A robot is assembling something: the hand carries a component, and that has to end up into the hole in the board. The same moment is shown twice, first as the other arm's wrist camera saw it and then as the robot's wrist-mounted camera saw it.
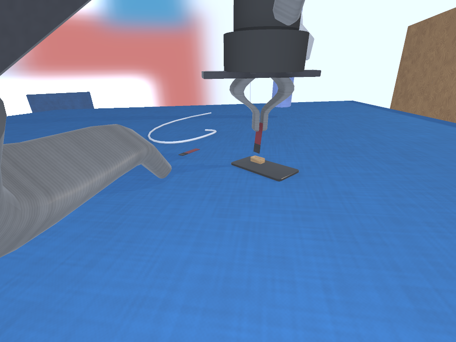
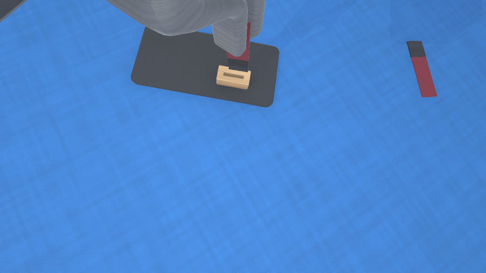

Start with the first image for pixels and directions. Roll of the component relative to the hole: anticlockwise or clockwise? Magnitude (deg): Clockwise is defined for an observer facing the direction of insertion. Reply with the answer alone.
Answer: 1.3° clockwise
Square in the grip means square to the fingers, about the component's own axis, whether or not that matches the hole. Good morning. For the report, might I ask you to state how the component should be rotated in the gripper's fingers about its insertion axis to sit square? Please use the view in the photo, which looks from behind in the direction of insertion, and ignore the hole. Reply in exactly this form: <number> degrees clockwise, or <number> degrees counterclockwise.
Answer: 26.1 degrees clockwise
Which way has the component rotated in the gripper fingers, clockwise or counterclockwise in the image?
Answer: Counterclockwise
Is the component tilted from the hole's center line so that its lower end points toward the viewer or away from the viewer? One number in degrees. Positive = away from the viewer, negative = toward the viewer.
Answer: 1.3
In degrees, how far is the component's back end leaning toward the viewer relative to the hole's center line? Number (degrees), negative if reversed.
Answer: 1.3
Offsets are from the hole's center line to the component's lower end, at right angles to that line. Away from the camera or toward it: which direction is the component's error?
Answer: Away from the camera.
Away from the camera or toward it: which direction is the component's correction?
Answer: Toward the camera.
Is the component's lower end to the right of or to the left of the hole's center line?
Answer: Left
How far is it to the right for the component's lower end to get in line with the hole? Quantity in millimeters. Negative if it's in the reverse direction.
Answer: 1
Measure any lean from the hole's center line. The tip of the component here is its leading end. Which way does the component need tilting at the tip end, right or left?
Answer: Right
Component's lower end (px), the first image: [256, 152]
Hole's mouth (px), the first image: [257, 157]
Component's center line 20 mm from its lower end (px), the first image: [258, 135]
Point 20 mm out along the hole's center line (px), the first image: [257, 140]
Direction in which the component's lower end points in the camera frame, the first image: [-0.07, 0.91, 0.40]
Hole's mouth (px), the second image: [233, 75]
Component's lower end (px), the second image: [238, 69]
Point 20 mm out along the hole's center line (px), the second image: [237, 51]
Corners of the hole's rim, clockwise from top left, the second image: [224, 71], [243, 75], [243, 78], [223, 74]
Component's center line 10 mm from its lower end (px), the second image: [238, 59]
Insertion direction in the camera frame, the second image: [-0.09, 0.23, 0.97]
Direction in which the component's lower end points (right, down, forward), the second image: [0.02, 0.19, 0.98]
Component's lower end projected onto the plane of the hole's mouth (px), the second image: [237, 75]
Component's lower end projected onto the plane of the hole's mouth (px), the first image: [256, 157]
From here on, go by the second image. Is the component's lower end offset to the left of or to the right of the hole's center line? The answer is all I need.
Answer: Right
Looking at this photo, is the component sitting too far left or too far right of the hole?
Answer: It's sitting too far right.
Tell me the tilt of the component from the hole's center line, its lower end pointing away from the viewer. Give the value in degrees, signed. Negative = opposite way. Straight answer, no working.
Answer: 3.5
